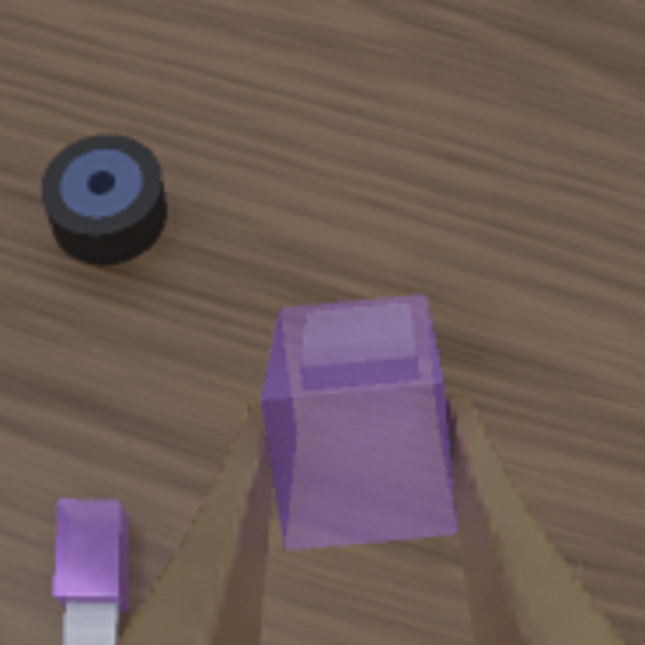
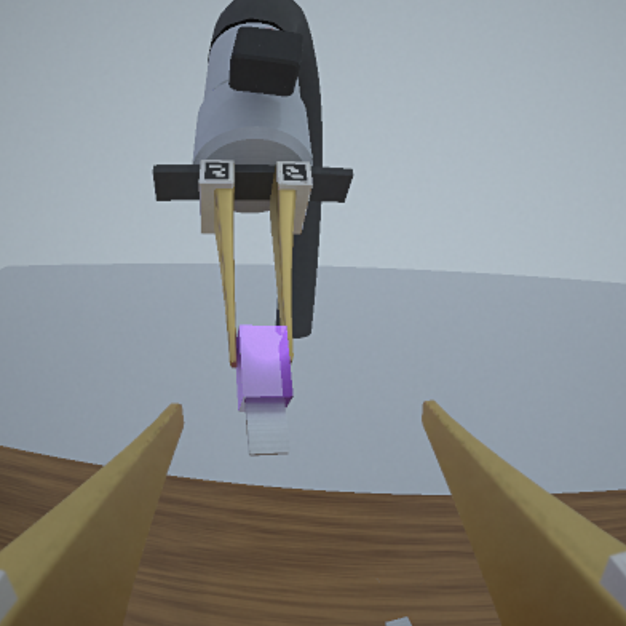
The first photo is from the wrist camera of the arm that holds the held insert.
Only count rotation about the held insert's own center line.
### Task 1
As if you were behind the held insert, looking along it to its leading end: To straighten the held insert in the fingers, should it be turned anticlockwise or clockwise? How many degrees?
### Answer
5° clockwise
